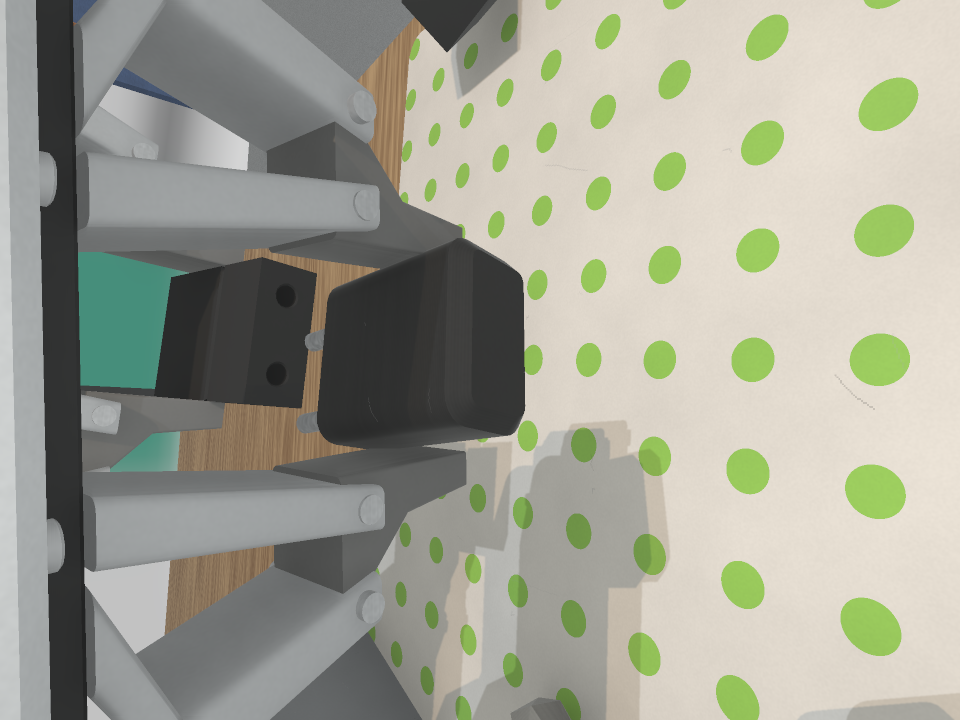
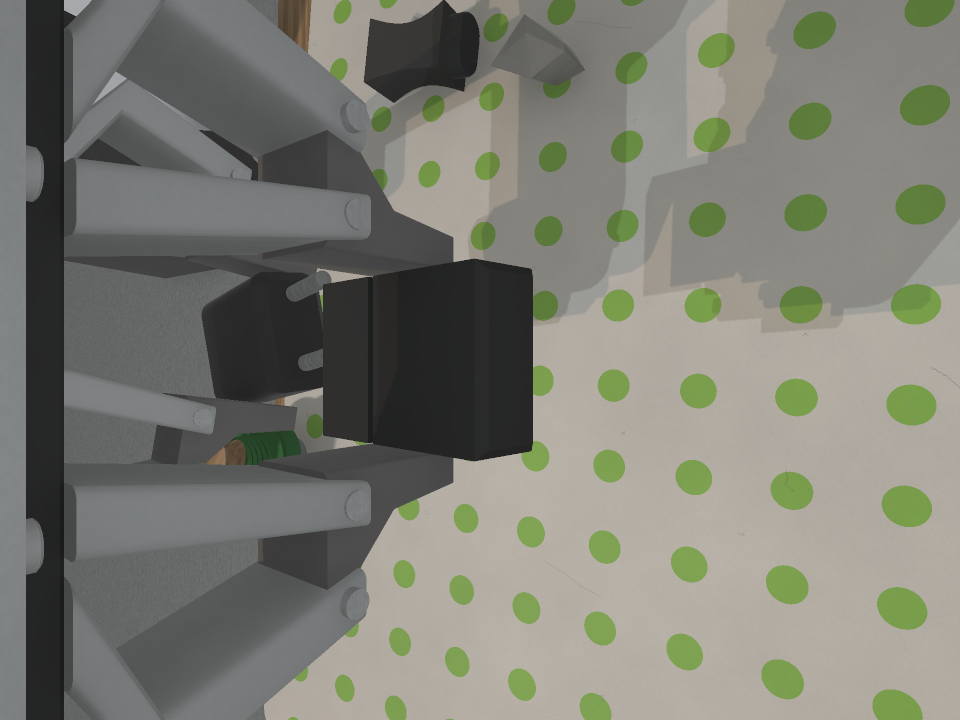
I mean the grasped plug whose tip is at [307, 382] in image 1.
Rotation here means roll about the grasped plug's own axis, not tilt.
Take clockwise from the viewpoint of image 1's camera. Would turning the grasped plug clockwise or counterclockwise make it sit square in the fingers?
Counterclockwise
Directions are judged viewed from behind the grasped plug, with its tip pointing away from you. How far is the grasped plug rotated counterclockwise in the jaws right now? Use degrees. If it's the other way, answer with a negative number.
-14
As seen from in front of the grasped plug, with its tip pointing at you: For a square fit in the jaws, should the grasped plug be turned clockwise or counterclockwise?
Clockwise
